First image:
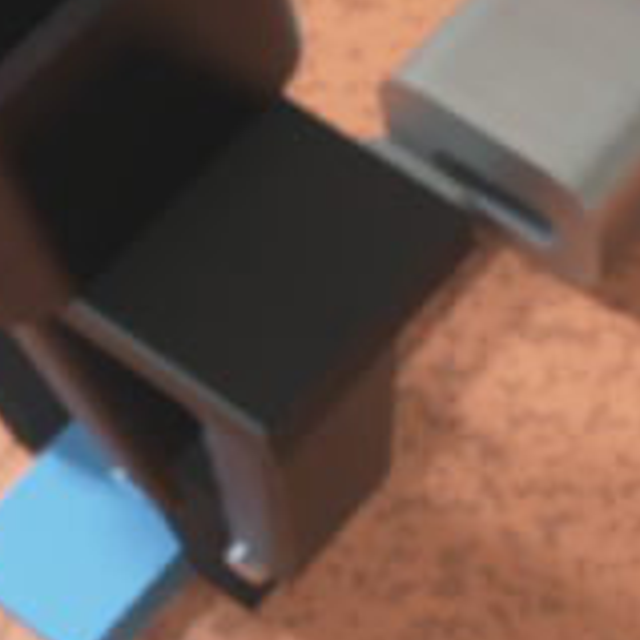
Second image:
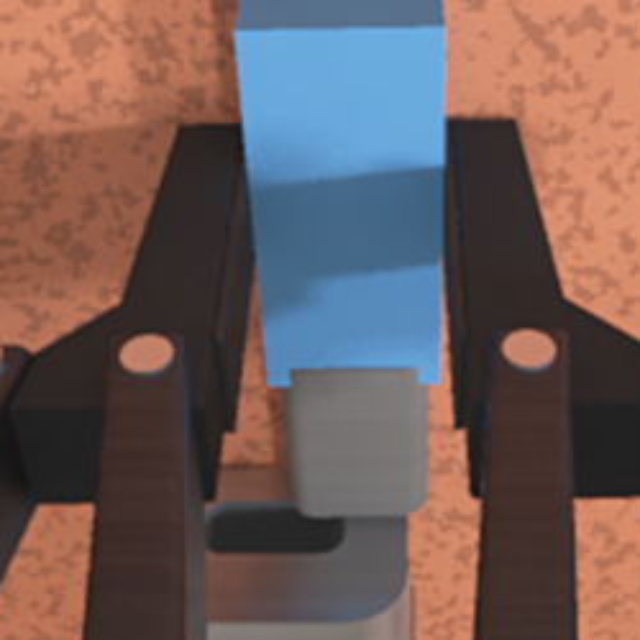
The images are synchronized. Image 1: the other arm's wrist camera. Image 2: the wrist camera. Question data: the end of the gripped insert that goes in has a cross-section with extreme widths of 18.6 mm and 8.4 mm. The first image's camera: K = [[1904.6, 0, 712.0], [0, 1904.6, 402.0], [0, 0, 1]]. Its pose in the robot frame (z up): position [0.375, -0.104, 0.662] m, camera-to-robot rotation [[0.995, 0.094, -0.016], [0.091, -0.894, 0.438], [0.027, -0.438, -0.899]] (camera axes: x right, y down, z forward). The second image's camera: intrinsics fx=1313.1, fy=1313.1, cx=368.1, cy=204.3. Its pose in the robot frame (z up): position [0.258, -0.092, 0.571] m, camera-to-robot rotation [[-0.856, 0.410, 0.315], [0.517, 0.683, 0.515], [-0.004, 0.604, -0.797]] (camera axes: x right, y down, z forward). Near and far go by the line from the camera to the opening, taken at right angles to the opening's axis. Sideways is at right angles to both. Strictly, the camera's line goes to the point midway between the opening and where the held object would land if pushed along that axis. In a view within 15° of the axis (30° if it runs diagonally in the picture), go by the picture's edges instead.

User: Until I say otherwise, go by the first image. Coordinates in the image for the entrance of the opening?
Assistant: (494, 199)

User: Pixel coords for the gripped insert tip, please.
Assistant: (425, 178)

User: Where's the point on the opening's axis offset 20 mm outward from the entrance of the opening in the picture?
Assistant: (392, 312)

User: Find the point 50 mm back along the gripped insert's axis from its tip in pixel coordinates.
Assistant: (163, 464)

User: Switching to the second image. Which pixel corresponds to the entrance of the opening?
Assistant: (273, 526)

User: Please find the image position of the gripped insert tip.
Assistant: (359, 493)

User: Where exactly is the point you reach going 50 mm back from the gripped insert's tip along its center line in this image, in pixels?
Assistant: (348, 200)

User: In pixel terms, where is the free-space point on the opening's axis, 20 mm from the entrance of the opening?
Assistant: (263, 422)

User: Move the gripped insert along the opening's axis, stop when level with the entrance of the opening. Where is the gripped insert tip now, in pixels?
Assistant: (359, 494)

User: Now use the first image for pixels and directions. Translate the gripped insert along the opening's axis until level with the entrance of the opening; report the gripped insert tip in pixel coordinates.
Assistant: (427, 176)

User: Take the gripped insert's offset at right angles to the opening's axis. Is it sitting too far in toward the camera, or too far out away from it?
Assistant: Too far out away from it

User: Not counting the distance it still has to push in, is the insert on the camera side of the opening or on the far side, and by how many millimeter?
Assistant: On the far side, 9.7 mm.

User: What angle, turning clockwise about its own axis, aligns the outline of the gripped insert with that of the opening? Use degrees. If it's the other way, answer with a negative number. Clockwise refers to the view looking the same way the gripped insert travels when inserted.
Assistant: 0

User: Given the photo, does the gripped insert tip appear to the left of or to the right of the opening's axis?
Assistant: left

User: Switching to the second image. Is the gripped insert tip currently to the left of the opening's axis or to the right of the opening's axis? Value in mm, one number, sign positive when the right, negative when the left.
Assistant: +11.9

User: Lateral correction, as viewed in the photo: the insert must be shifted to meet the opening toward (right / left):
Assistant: Left
